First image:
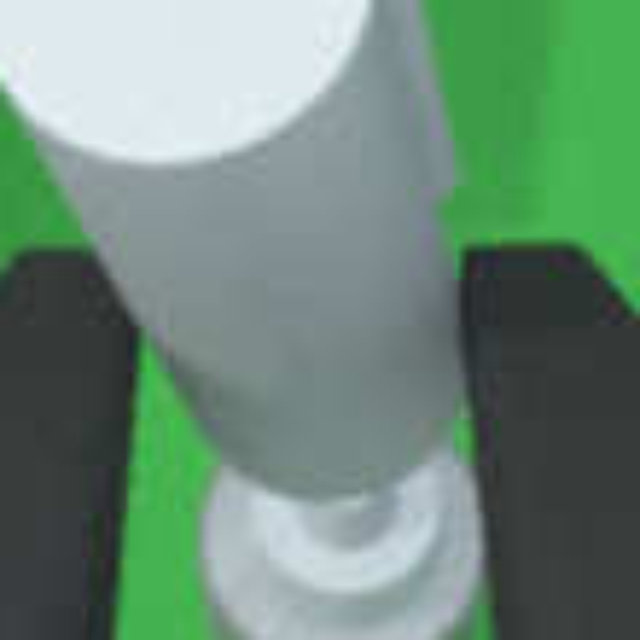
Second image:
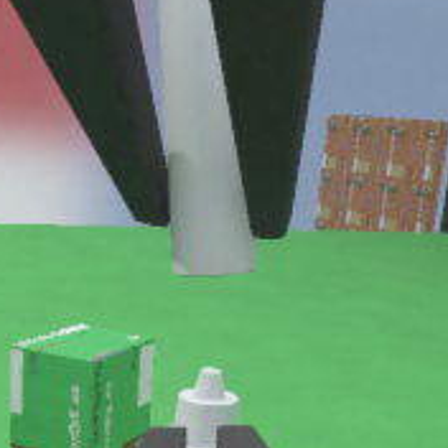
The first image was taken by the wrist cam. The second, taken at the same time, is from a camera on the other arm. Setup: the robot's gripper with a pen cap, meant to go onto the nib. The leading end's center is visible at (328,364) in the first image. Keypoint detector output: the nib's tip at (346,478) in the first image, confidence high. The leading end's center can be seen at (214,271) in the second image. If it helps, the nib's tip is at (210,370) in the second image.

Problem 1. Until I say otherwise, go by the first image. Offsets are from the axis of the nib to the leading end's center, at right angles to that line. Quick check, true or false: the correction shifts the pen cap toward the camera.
True

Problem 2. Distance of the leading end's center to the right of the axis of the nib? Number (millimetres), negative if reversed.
-1.3

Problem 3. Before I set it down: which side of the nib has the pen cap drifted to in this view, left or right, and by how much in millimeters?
Left, 1.3 millimeters

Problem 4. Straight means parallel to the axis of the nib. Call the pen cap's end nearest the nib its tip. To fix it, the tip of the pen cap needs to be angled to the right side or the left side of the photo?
It needs to be angled to the left side.

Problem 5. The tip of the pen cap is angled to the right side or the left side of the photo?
It is angled to the right side.
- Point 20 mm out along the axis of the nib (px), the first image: (350,383)
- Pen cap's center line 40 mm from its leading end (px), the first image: (217,86)
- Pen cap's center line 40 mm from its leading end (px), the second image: (206,50)
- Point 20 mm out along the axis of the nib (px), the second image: (219,270)
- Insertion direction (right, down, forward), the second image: [-0.08, 0.93, 0.35]
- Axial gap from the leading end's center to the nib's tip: 19.5 mm
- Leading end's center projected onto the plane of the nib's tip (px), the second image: (207,368)
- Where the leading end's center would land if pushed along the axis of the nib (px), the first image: (326,458)

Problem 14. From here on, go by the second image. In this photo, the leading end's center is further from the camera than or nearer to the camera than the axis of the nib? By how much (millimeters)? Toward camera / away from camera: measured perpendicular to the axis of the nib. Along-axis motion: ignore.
Further, 1.6 mm
